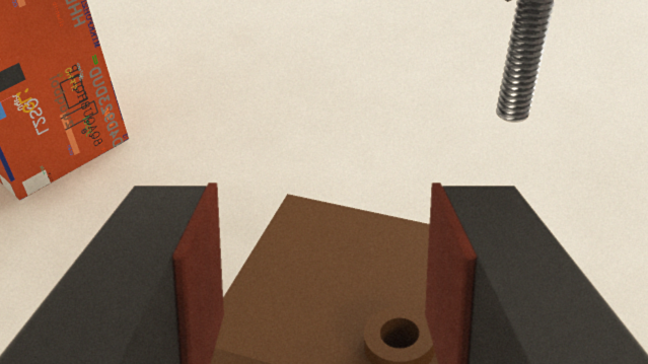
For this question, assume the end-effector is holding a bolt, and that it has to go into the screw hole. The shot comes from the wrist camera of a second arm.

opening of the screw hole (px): [399, 332]
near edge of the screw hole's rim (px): [397, 348]
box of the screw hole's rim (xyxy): [380, 317, 419, 348]
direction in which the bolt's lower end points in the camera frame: [-0.02, 0.71, 0.70]
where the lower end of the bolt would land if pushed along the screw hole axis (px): [497, 243]
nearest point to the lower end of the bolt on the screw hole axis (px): [398, 206]
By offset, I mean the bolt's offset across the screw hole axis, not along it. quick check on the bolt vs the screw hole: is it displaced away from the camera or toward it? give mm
away from the camera, 25 mm
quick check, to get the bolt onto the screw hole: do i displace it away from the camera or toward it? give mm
toward the camera, 25 mm
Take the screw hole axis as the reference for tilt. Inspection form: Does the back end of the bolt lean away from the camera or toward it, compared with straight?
The back end leans 3° away from the camera.
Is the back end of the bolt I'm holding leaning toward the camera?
No.
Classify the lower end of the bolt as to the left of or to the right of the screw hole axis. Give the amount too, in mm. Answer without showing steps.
18 mm right
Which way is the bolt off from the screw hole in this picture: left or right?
right
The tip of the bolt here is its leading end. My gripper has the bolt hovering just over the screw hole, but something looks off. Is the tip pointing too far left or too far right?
Too far left.
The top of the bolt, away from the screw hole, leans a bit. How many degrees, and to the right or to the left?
5° to the right
